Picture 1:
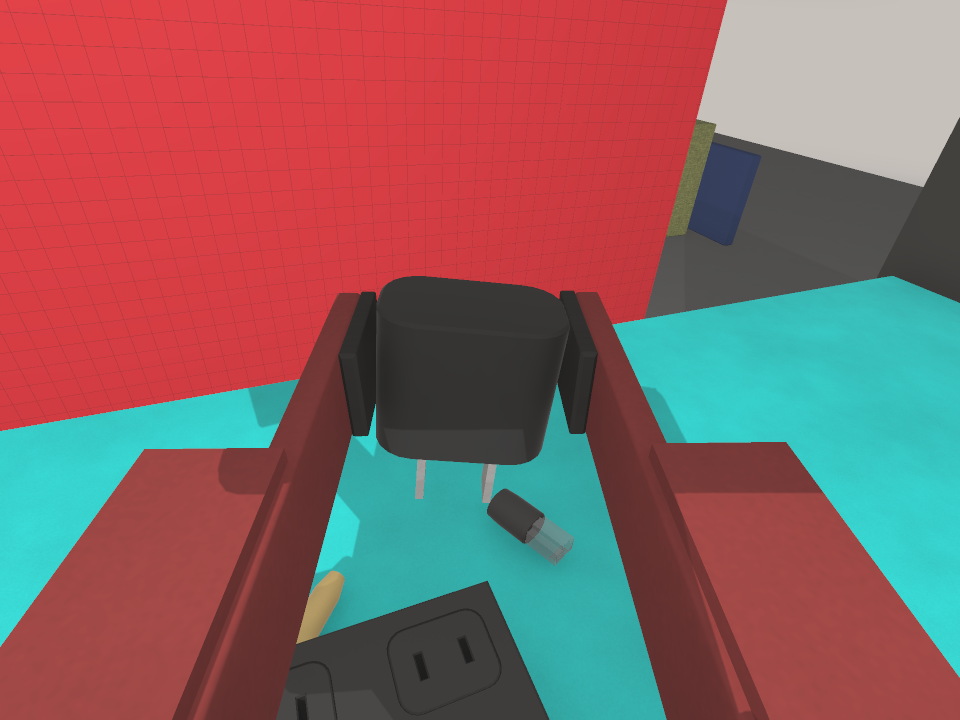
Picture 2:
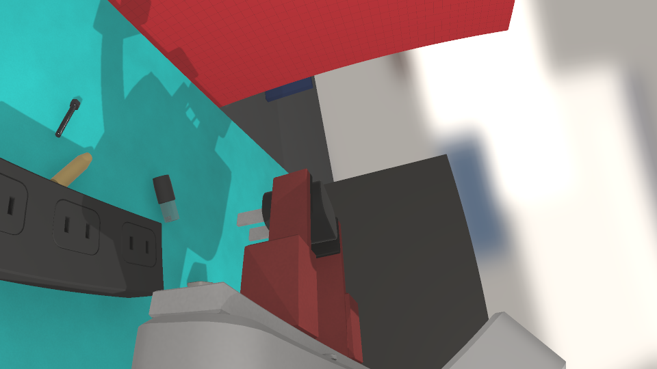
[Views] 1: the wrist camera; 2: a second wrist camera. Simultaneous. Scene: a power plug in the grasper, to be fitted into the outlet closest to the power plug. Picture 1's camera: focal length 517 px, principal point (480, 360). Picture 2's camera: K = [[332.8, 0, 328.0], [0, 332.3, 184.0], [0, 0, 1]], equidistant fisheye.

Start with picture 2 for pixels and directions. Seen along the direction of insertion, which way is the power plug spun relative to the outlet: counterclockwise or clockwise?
It's spun clockwise.
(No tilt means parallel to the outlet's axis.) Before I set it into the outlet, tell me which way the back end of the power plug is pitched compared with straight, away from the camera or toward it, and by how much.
Away from the camera by 3°
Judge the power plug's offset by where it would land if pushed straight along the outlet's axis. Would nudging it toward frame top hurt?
No
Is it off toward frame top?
No
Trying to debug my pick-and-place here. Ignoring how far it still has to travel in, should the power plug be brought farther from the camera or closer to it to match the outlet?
Farther
